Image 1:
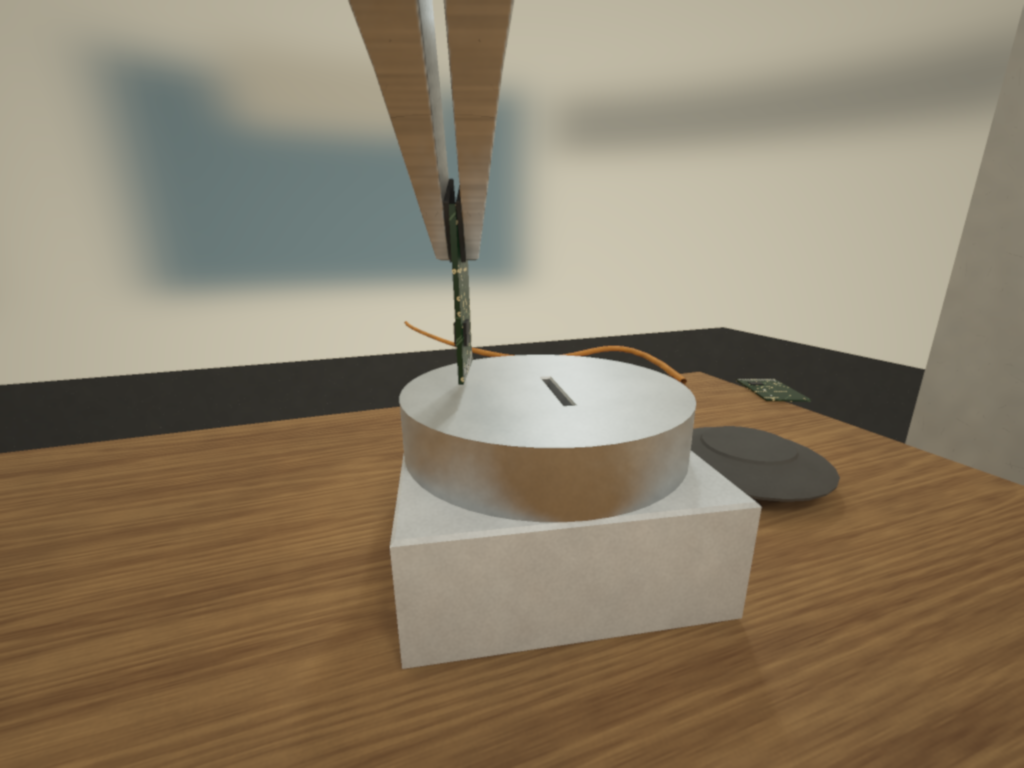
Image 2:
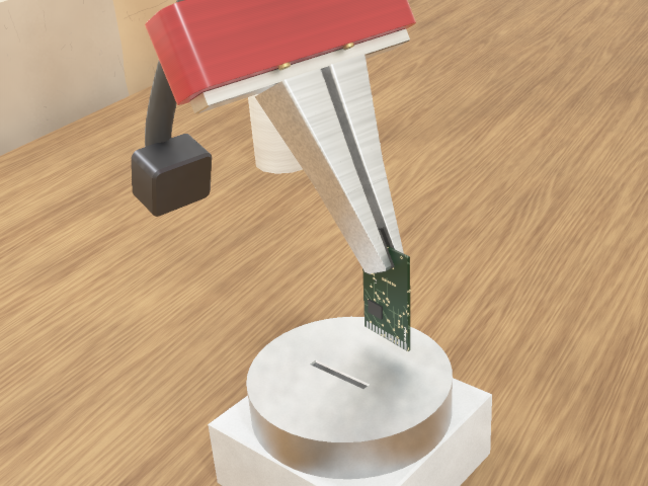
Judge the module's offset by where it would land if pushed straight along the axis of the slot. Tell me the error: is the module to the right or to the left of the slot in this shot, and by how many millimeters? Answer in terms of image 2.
To the right, 21.7 millimeters
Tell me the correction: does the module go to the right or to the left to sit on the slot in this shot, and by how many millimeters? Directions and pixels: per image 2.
To the left, 21.7 millimeters
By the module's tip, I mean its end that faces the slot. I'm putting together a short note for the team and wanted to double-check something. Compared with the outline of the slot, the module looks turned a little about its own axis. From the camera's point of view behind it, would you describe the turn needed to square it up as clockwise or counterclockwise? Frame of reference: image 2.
Counterclockwise
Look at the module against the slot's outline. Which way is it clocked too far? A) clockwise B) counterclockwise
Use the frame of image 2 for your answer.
A
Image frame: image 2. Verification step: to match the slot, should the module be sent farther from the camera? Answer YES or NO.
NO
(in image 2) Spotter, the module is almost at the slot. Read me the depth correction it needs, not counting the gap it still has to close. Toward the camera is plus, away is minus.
+17.2 mm
